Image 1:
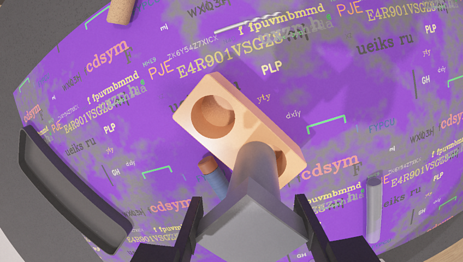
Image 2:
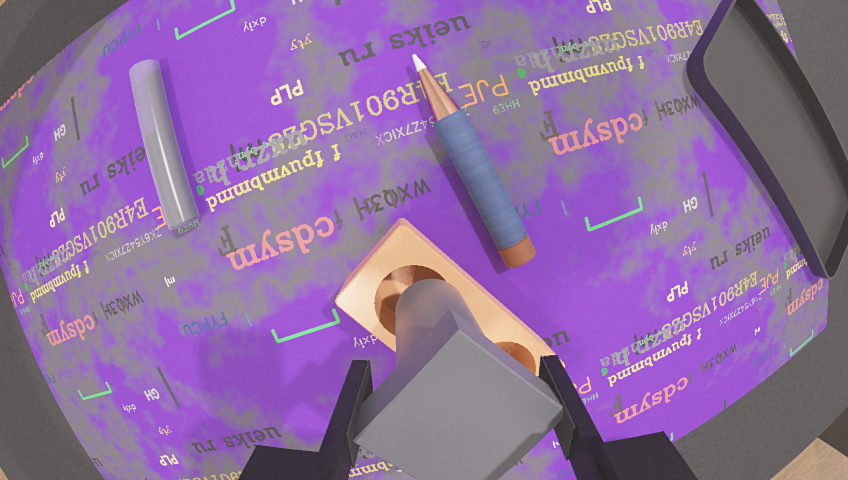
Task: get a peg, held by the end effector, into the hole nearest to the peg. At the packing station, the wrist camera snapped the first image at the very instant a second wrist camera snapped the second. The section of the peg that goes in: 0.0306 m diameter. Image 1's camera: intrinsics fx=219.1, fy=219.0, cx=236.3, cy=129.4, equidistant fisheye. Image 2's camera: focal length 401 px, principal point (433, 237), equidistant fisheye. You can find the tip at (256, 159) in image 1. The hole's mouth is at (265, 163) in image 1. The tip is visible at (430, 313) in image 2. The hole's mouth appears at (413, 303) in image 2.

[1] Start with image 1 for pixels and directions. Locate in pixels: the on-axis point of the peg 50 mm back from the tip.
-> (253, 196)

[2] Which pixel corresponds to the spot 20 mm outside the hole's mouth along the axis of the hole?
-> (265, 176)

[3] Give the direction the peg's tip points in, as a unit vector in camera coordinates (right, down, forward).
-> [0.11, -0.30, 0.95]

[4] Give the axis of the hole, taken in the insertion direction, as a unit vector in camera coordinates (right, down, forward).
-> [0.10, -0.31, 0.95]

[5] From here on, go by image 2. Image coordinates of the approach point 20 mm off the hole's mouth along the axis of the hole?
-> (415, 318)

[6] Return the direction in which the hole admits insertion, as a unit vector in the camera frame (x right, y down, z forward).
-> [-0.09, -0.14, 0.99]

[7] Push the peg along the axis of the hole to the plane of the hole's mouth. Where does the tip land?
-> (430, 312)

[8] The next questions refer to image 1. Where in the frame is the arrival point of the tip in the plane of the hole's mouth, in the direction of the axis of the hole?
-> (256, 158)

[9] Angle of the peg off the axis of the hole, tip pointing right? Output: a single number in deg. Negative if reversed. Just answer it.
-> 0.6

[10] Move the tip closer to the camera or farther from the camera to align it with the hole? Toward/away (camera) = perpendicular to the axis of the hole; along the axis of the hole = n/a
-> farther

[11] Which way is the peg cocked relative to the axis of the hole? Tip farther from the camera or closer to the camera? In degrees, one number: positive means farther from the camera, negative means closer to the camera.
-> 0.6

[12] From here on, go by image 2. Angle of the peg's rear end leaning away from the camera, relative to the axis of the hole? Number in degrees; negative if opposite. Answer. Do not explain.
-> 0.6
